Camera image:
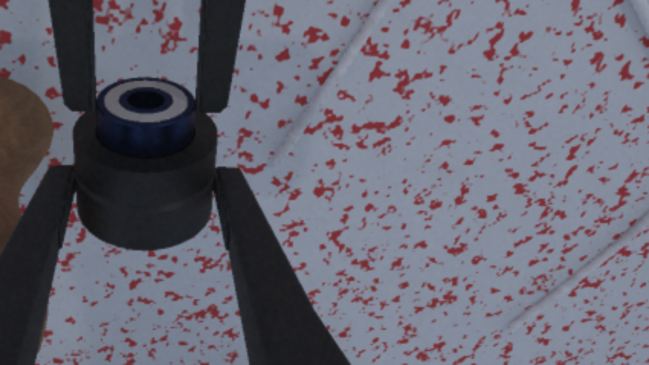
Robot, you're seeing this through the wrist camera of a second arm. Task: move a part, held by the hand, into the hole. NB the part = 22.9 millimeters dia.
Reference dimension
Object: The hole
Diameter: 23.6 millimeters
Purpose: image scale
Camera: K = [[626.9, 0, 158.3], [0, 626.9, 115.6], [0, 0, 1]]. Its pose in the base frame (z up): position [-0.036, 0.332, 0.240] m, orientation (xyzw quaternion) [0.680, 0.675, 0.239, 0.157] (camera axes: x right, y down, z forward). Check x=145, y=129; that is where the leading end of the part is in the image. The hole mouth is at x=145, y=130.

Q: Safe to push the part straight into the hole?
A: Yes. It's lined up and straight, so guide it straight in.
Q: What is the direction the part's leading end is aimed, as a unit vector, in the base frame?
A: [1.00, 0.00, 0.02]
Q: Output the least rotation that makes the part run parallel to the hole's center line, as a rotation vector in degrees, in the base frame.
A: [0, 0, 0]
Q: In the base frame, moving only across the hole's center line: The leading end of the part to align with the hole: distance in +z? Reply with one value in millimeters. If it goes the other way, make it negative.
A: 0
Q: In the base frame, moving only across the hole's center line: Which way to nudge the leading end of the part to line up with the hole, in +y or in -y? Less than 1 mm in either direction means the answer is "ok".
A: ok
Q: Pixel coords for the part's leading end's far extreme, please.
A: x=145, y=104
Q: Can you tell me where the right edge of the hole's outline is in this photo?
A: x=195, y=130
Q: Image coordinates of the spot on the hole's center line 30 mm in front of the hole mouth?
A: x=147, y=10
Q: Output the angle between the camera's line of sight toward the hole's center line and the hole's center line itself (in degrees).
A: 58°
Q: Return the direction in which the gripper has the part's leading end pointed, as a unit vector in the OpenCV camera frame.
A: [-0.02, 0.86, 0.52]
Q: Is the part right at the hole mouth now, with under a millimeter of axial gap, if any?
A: yes
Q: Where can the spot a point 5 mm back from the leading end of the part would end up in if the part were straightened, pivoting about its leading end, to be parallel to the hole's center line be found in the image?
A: x=145, y=110
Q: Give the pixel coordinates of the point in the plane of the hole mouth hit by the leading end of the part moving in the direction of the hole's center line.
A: x=145, y=129
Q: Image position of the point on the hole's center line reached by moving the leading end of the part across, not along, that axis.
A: x=145, y=129
